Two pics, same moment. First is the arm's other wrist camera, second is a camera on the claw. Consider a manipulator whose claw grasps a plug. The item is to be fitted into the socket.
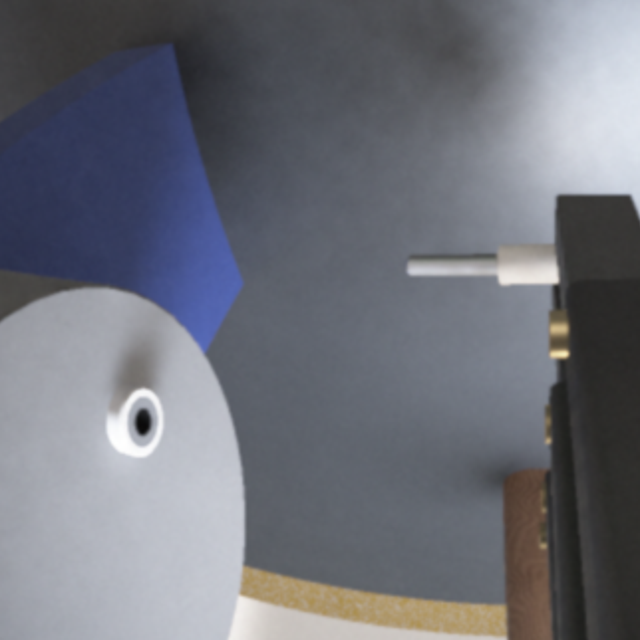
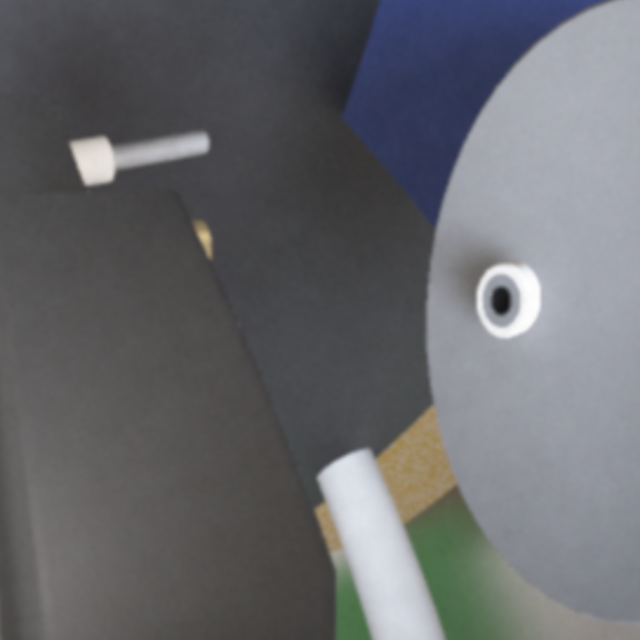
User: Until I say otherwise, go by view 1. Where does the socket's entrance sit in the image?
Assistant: (143, 422)

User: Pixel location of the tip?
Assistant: (408, 265)

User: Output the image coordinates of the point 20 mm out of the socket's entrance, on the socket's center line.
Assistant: (247, 444)

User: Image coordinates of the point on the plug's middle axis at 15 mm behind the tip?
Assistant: (485, 264)

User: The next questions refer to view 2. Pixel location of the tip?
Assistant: (205, 141)

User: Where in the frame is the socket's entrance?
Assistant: (501, 300)

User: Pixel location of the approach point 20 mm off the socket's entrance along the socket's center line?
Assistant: (416, 327)

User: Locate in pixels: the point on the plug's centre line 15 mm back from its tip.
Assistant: (123, 156)

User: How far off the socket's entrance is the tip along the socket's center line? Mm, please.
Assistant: 37.1 mm

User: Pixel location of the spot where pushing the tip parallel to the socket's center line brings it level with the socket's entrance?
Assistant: (371, 133)

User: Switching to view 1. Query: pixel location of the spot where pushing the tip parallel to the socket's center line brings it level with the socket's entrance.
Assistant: (239, 259)

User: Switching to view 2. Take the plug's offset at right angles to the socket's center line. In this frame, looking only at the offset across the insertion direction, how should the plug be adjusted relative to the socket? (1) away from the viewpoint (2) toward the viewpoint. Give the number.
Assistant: 2

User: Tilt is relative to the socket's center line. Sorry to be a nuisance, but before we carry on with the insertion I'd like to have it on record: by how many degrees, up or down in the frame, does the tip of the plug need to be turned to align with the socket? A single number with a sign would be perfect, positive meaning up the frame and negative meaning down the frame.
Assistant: -7°

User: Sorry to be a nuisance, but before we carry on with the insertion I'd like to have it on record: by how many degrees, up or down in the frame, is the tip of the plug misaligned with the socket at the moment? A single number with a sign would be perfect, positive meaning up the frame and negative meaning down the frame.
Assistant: +7°

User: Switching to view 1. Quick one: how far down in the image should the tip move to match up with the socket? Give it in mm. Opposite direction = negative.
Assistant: 31.5

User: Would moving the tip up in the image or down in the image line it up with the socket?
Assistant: down
